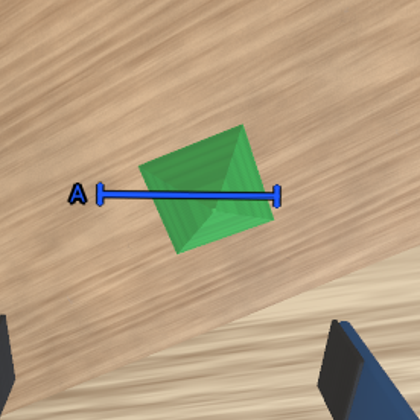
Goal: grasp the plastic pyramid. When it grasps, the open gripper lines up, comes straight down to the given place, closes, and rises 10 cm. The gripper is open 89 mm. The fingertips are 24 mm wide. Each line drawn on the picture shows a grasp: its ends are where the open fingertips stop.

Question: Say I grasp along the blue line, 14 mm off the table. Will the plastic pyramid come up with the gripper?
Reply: No
